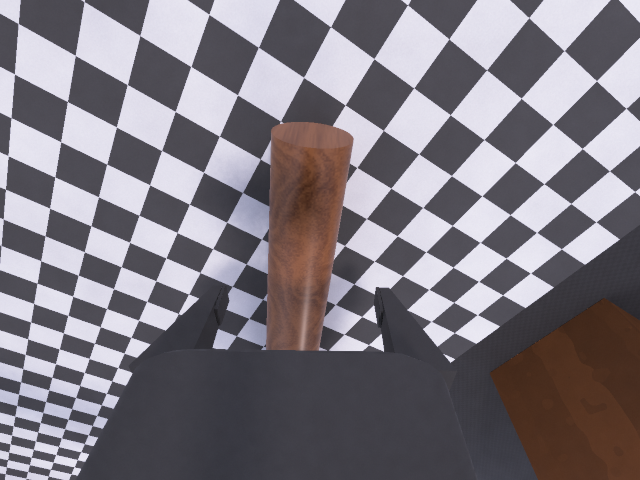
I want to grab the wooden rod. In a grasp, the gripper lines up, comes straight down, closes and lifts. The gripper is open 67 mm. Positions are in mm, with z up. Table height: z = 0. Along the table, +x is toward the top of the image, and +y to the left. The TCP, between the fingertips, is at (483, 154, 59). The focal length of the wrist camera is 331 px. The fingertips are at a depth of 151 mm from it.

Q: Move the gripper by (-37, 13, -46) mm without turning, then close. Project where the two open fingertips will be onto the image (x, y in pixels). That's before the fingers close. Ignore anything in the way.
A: (234, 285) and (340, 286)

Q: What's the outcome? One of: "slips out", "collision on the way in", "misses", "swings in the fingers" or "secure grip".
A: secure grip

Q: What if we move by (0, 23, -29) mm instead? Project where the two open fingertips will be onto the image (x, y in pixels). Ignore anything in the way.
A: (198, 254) and (324, 256)

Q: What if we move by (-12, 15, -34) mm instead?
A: (219, 266) and (338, 267)

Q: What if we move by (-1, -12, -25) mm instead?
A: (262, 261) and (391, 262)

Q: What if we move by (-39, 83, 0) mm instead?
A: (82, 345) and (209, 346)

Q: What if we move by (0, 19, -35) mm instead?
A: (208, 247) and (331, 249)

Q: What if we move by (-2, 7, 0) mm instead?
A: (214, 295) and (359, 297)

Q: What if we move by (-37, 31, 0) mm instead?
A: (180, 344) and (308, 346)

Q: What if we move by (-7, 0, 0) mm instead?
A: (230, 303) and (373, 304)
